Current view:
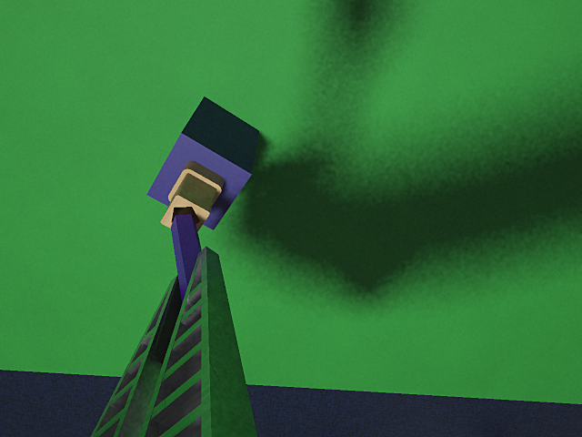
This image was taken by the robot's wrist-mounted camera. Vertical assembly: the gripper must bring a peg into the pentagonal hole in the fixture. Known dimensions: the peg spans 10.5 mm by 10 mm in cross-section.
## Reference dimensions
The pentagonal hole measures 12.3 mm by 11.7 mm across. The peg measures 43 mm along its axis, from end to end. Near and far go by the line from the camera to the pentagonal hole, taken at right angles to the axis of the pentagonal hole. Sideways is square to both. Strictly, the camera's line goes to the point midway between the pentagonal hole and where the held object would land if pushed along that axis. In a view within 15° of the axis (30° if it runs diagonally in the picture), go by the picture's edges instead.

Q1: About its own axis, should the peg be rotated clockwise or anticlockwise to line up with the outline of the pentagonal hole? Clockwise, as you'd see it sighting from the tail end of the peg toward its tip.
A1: Anticlockwise

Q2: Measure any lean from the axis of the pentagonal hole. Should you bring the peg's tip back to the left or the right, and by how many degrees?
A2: The right, 20°
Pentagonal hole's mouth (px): [184, 217]
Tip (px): [183, 223]
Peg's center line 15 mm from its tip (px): [188, 247]
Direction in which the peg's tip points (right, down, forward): [-0.30, -0.62, 0.73]
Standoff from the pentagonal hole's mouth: 3 mm
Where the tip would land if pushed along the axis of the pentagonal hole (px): [185, 219]
